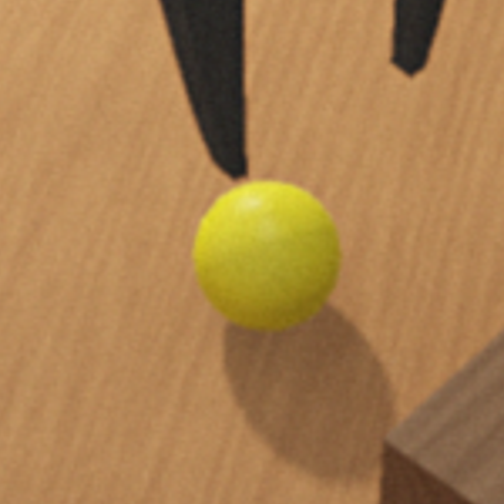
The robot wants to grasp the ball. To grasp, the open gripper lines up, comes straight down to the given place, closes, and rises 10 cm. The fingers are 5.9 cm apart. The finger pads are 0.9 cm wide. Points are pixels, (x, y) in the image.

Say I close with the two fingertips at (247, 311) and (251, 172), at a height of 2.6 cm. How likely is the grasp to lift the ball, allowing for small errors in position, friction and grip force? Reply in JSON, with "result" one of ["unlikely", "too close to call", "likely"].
{"result": "likely"}
